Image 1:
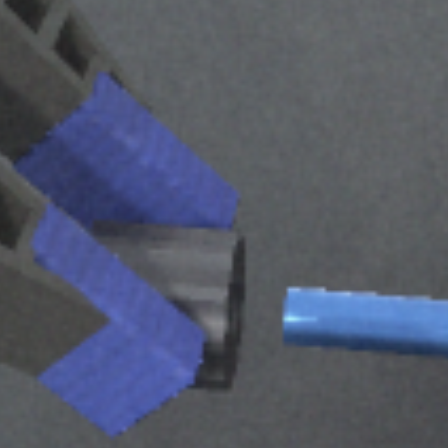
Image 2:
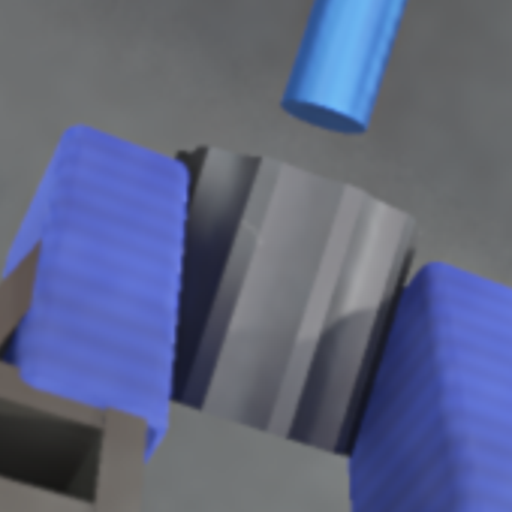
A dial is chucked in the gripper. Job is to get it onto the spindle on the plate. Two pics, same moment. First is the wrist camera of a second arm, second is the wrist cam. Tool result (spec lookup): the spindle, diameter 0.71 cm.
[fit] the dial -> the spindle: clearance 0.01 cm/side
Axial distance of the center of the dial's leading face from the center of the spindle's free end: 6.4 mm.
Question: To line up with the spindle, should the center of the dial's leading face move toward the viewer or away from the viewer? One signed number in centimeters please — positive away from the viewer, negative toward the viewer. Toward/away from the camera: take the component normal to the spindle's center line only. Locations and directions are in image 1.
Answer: 0.00
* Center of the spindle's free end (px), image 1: (286, 316)
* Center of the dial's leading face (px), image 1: (235, 311)
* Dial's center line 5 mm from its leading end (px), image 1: (195, 308)
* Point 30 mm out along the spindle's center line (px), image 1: (48, 296)
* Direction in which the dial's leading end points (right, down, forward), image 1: [1.00, 0.08, -0.05]
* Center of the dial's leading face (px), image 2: (299, 193)
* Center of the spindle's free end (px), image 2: (323, 117)
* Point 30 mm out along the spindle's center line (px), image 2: (204, 483)
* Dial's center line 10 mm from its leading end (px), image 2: (259, 314)
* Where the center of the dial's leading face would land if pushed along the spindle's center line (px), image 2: (323, 117)
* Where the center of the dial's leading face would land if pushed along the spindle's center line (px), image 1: (286, 315)
